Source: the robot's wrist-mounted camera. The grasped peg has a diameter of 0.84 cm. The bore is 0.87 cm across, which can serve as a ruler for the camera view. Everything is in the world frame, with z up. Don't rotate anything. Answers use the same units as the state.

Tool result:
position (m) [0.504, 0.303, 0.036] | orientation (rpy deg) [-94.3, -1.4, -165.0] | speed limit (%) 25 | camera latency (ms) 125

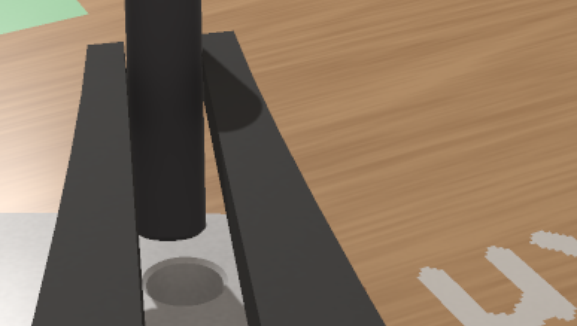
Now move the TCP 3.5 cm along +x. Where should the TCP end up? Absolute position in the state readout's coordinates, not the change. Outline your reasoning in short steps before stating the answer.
Now at [0.504, 0.303, 0.036]
Move by [0.035, 0.000, 0.000]
x: 0.504 + 0.035 = 0.539
y: 0.303 + 0.000 = 0.303
z: 0.036 + 0.000 = 0.036
Final answer: [0.539, 0.303, 0.036]
